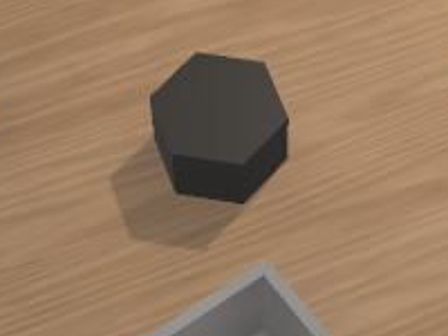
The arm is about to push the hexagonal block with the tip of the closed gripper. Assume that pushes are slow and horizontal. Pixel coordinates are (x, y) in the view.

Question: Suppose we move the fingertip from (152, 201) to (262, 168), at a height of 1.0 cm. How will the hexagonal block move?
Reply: It slides, and turns counterclockwise by about 45° (seen from above).
